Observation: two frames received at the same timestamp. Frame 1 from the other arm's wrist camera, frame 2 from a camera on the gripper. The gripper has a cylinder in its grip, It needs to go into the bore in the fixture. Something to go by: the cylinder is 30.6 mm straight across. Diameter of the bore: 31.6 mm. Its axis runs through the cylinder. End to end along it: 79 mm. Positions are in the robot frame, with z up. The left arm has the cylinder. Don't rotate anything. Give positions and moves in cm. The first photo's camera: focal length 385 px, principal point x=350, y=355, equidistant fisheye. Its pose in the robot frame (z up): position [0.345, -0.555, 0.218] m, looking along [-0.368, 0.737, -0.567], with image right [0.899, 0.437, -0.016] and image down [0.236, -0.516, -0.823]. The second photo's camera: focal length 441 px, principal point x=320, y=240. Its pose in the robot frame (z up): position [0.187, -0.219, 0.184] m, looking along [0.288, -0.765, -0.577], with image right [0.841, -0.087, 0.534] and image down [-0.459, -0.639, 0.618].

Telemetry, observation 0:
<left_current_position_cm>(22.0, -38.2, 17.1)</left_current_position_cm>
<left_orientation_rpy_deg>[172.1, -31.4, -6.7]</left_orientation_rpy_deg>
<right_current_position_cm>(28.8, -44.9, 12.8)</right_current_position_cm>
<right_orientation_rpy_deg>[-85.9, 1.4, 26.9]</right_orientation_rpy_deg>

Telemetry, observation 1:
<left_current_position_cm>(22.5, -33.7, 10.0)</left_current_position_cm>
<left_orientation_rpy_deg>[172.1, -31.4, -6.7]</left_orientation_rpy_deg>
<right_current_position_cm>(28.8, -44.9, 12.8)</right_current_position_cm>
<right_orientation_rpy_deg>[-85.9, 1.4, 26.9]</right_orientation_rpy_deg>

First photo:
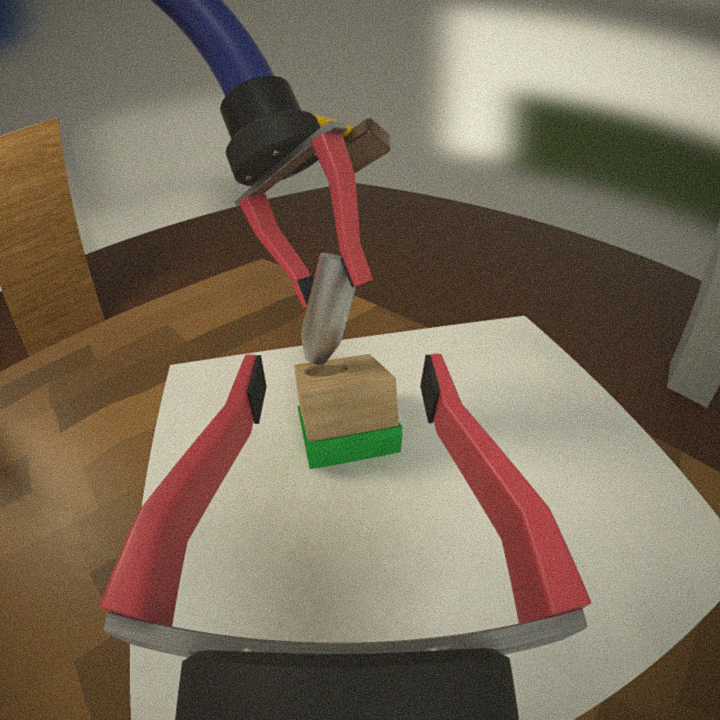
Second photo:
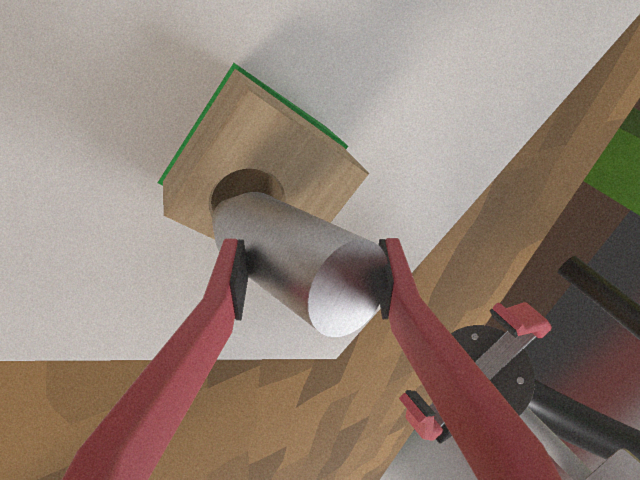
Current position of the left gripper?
(22.5, -33.7, 10.0)
